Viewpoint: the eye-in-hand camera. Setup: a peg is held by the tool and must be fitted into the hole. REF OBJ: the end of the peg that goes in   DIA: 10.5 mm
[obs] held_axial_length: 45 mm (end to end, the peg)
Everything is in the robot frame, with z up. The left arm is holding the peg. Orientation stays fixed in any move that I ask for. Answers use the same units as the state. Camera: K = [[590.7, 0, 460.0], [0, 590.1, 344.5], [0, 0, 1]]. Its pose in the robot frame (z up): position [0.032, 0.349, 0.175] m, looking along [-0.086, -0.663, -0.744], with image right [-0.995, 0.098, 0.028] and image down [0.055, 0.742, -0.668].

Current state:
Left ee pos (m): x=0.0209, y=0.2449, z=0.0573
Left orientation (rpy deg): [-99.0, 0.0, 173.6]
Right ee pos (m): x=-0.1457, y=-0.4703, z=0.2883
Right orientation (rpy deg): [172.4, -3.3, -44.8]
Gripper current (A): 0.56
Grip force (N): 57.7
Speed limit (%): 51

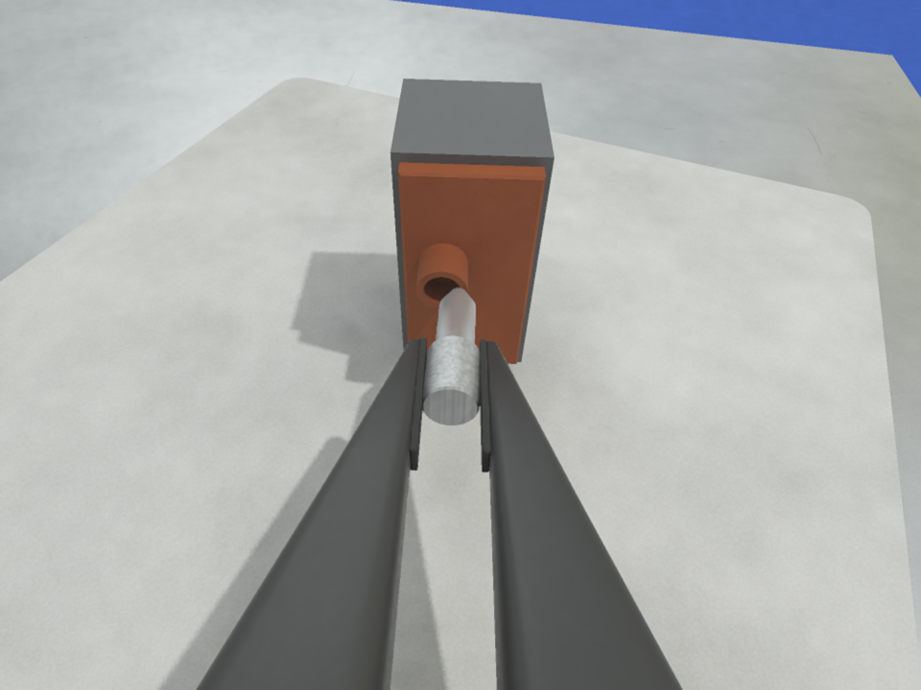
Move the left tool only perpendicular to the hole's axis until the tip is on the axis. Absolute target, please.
x=0.0258, y=0.2444, z=0.0568
